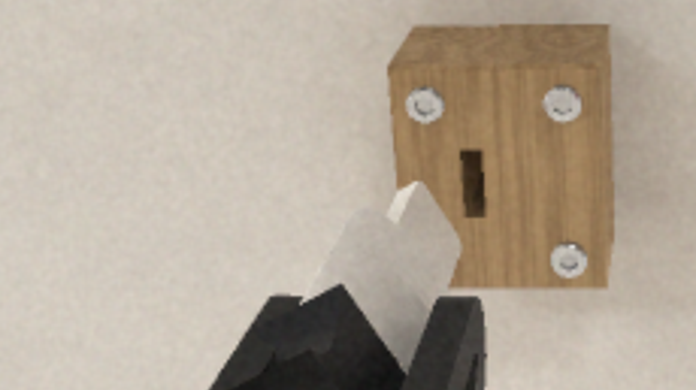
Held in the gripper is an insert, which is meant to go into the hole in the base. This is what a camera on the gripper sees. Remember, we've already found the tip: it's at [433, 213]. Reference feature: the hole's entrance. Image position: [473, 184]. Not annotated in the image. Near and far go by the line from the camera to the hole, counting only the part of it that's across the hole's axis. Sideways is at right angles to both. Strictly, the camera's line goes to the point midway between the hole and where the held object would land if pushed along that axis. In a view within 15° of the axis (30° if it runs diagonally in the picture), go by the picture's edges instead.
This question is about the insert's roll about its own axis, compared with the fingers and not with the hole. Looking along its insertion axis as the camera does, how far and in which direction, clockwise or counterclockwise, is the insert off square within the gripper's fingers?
It's 29° counterclockwise off square in the fingers.
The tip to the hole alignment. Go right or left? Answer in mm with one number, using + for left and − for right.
-3.6
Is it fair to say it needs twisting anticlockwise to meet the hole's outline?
No
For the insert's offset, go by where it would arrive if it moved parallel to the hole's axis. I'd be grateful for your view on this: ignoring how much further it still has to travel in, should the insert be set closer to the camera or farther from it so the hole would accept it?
farther
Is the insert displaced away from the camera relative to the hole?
No
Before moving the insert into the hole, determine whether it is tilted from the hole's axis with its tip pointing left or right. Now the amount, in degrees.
0°
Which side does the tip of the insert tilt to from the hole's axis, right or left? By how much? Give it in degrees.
0°
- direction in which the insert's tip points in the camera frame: [0.00, -0.41, 0.91]
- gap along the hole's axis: 27.8 mm
